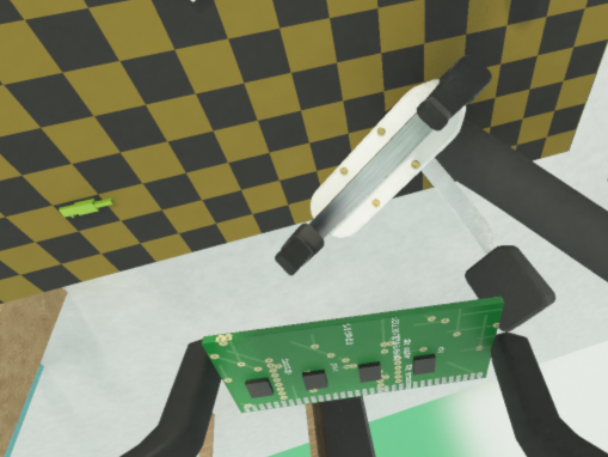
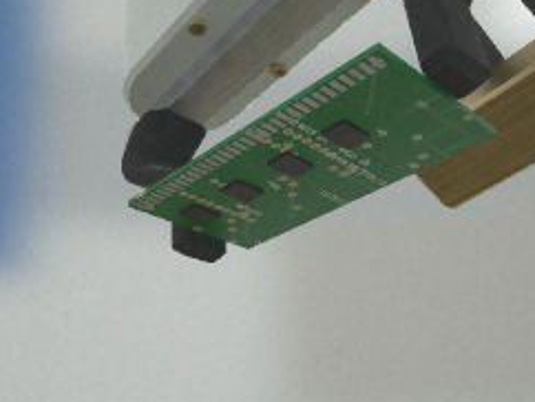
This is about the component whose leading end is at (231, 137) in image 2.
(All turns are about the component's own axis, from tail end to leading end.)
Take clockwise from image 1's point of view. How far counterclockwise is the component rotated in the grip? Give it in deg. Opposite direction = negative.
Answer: 4.8

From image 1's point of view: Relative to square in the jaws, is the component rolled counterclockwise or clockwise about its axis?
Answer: counterclockwise

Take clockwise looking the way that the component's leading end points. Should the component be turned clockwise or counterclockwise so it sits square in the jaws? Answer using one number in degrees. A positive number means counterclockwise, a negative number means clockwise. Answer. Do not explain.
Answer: -4.8

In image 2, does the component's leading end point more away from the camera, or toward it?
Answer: toward

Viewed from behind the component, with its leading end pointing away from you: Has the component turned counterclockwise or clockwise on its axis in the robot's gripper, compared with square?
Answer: counterclockwise
